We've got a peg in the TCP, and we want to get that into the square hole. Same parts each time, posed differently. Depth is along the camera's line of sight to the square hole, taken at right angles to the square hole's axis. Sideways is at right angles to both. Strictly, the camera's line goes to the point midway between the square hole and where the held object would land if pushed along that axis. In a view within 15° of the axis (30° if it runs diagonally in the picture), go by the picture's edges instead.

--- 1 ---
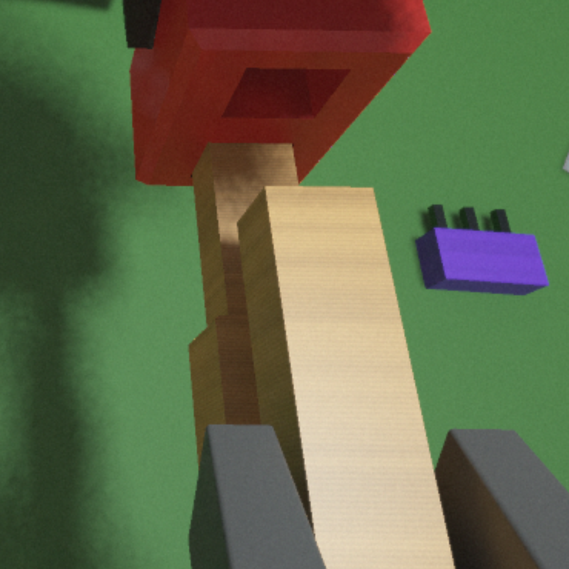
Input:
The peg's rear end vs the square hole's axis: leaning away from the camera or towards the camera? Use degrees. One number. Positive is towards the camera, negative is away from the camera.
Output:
0

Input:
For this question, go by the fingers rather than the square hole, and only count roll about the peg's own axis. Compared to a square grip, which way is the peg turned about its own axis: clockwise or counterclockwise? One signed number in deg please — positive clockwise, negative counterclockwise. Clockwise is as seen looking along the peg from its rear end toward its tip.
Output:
0

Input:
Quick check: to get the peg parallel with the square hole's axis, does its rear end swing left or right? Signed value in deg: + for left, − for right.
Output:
0

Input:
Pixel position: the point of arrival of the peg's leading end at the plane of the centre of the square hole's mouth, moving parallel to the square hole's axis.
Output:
(282,94)

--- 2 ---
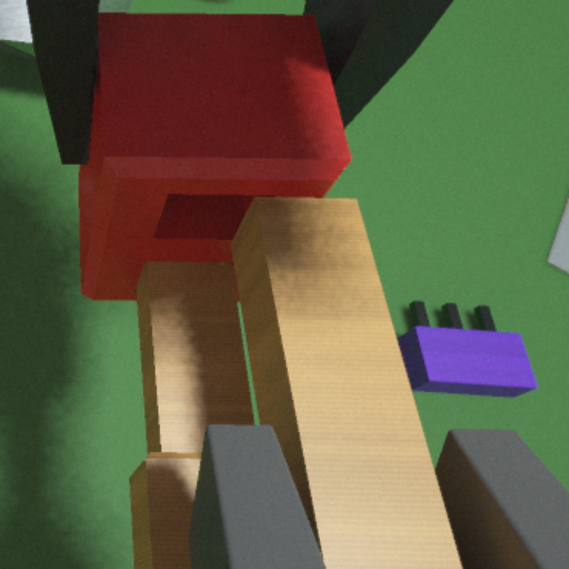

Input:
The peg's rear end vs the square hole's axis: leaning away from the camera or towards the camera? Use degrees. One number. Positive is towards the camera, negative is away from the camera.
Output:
4

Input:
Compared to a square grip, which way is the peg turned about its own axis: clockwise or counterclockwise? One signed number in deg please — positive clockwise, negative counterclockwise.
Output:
0

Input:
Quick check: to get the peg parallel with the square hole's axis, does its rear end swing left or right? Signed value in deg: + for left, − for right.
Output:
1

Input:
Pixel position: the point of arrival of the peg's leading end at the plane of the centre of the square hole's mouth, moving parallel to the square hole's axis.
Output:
(289,218)

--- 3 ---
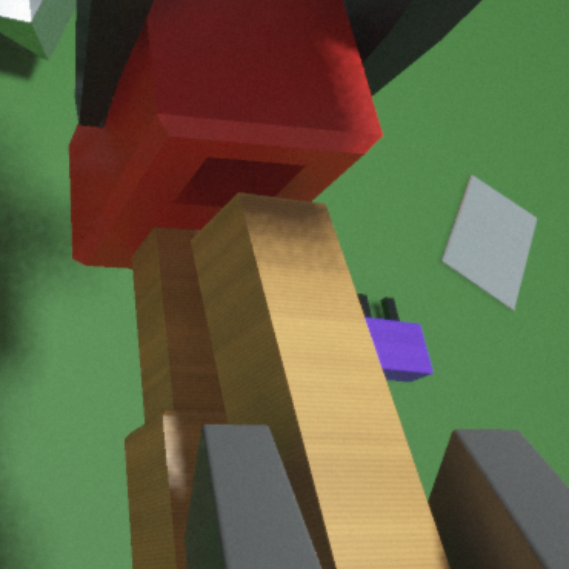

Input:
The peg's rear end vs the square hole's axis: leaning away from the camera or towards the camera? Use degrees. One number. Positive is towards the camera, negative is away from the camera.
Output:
3

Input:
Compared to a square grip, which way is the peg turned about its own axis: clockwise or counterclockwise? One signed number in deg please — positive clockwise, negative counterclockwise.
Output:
17

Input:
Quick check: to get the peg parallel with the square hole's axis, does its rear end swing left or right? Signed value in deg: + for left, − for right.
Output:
4

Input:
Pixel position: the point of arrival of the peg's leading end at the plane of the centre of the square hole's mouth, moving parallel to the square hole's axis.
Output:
(249,186)

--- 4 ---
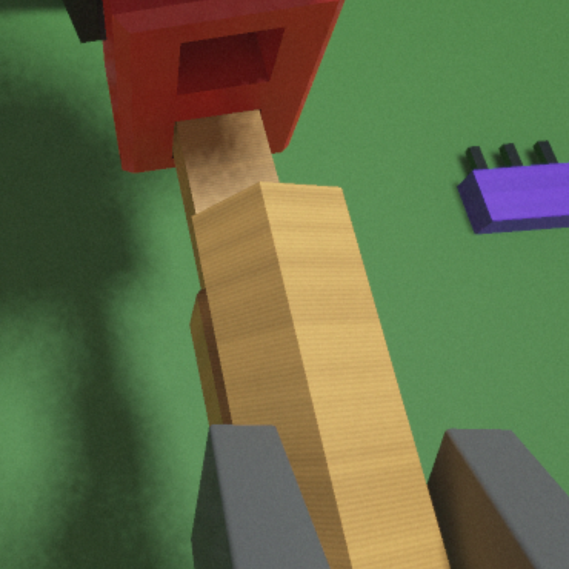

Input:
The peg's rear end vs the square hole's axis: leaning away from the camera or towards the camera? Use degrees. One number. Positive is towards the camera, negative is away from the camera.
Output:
-5

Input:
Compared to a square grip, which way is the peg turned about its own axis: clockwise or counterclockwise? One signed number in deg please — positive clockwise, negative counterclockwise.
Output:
24

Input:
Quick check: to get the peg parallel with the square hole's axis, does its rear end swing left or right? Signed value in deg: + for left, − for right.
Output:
-1

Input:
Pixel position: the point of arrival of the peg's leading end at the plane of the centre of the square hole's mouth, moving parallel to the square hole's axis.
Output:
(227,62)

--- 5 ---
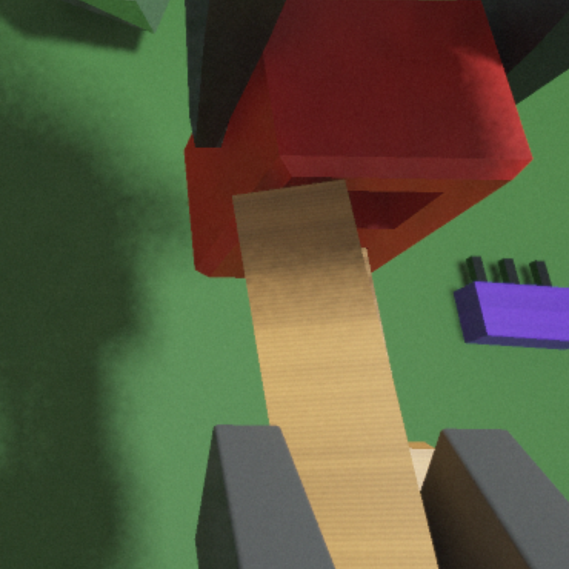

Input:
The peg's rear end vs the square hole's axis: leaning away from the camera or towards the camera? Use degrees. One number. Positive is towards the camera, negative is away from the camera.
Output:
-2

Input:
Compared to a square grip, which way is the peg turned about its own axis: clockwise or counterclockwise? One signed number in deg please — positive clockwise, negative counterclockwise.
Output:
-19

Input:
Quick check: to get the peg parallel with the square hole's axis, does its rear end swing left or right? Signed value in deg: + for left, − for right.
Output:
2

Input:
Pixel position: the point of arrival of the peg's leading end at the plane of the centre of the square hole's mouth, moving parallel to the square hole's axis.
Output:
(287,198)
